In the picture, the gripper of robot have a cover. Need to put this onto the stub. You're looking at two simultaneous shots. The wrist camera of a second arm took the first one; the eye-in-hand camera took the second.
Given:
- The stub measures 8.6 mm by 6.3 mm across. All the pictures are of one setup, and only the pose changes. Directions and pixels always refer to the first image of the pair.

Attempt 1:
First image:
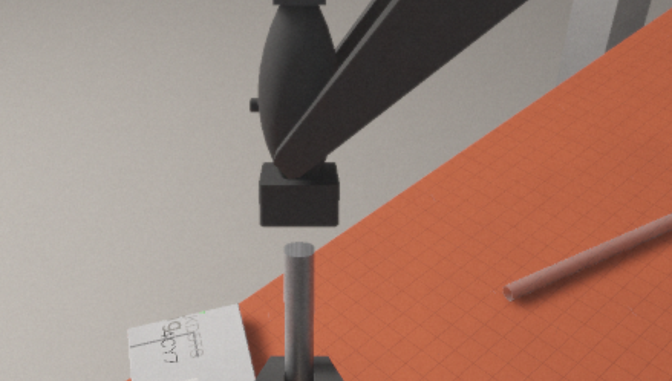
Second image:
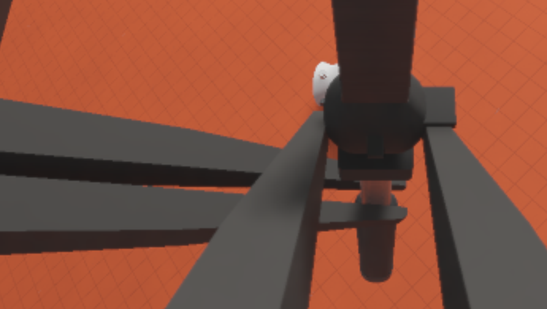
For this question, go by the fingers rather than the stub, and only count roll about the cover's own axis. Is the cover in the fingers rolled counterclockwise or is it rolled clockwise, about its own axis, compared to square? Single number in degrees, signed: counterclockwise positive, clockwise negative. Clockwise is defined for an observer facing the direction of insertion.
0
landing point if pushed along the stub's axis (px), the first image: (299, 249)

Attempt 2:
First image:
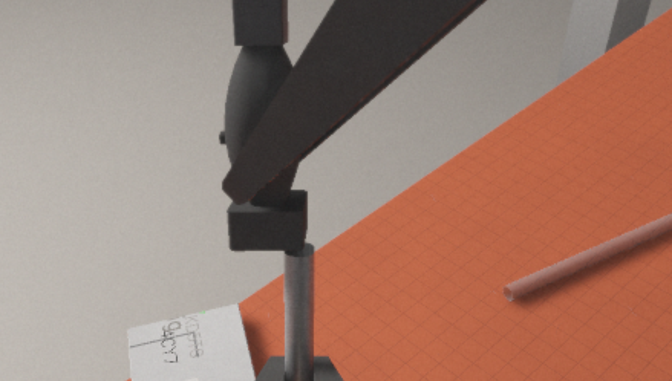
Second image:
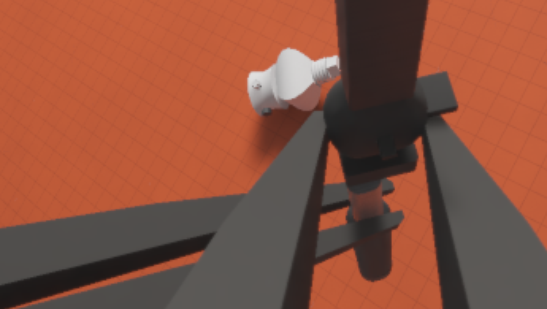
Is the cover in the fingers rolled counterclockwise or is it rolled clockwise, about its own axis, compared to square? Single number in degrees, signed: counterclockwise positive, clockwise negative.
14
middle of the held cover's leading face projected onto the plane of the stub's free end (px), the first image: (270, 241)

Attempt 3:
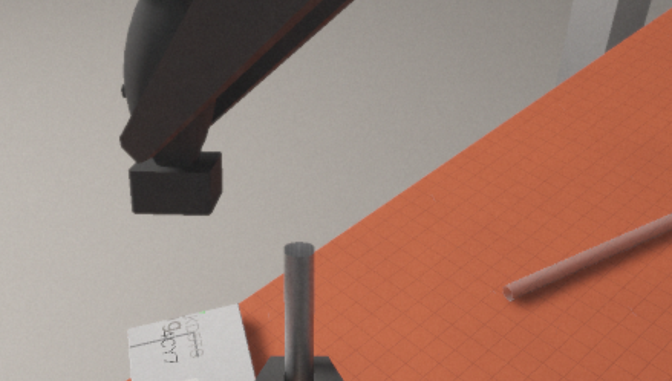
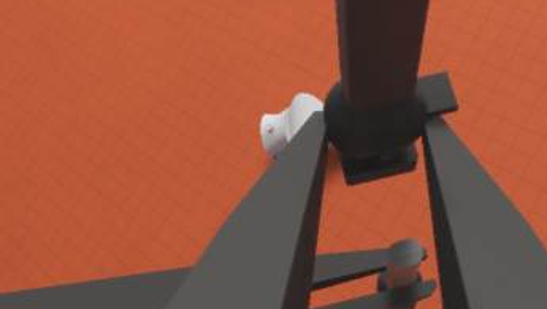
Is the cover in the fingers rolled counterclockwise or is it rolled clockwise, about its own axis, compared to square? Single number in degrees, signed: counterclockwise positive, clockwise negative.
14
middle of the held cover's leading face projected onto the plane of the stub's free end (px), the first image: (183, 251)

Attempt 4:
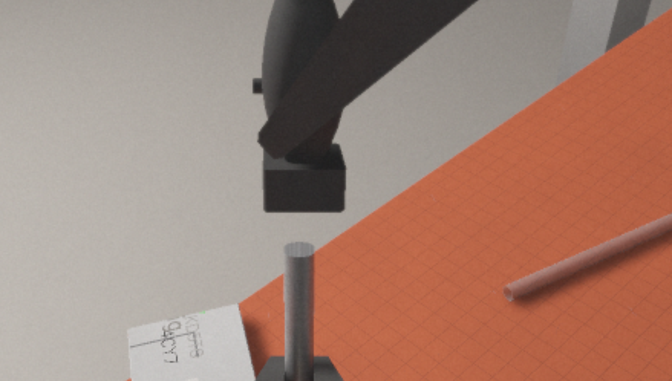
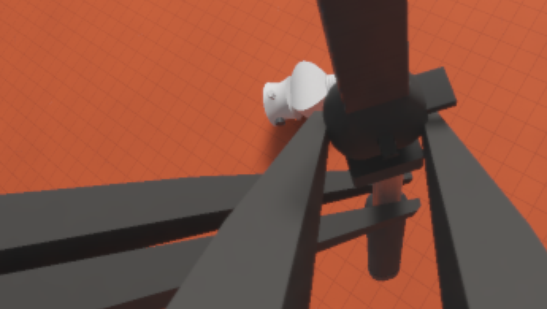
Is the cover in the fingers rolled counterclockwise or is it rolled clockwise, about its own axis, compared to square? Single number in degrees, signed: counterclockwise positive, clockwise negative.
17
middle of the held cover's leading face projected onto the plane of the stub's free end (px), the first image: (302, 253)
